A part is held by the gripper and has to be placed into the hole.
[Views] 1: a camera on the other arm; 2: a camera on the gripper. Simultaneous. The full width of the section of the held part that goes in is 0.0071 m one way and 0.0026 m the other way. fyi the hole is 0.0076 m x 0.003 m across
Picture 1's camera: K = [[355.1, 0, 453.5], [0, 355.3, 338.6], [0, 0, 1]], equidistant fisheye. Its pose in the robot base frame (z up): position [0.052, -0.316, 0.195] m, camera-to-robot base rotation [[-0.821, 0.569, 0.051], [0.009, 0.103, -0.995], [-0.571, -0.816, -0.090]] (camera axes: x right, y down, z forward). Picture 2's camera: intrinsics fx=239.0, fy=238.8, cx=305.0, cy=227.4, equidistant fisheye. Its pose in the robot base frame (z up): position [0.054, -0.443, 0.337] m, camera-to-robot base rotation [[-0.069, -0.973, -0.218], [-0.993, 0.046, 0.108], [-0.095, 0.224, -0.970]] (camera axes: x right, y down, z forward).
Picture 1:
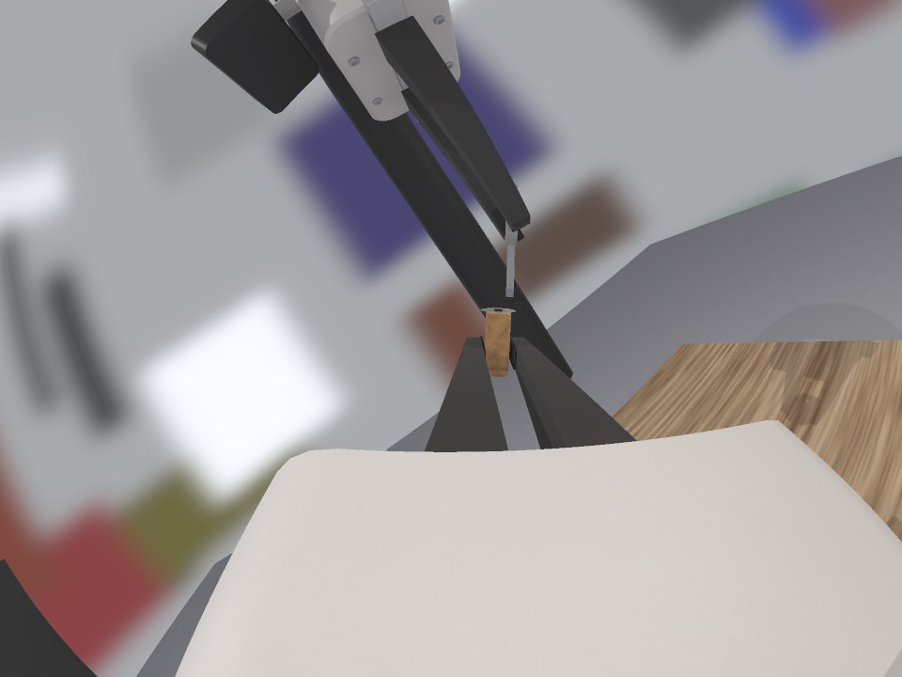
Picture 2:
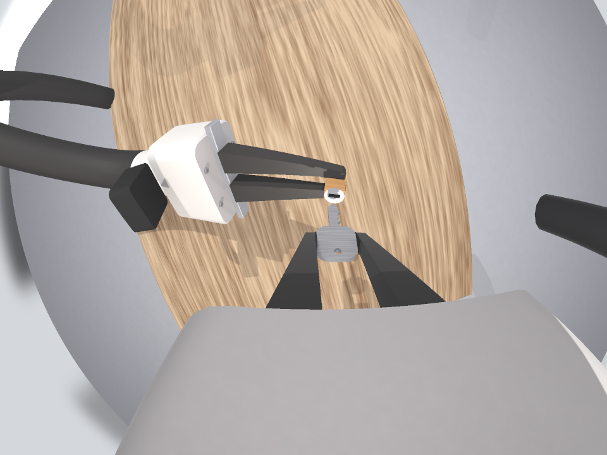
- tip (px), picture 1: (509, 297)
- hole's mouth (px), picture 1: (498, 310)
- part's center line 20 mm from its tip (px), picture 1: (510, 243)
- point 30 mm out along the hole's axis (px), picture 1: (500, 228)
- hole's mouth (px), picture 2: (334, 195)
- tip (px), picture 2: (333, 205)
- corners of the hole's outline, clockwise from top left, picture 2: (328, 193), (340, 194), (339, 198), (328, 197)
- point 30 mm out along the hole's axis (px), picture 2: (330, 231)
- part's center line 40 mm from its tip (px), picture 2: (337, 258)
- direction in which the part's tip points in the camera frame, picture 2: [0.01, -0.76, 0.65]
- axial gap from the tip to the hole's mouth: 5 mm
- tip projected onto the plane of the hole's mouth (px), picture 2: (333, 200)
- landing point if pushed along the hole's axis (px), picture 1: (509, 310)

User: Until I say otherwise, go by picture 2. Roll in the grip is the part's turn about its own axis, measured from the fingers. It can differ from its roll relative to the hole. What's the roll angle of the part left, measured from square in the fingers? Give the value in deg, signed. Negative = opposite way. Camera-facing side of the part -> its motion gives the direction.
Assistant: 0

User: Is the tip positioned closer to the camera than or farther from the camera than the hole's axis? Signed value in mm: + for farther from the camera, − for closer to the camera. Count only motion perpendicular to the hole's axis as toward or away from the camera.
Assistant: 4

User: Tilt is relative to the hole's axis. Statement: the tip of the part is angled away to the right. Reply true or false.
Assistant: false

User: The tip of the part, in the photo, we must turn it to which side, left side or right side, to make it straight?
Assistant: right
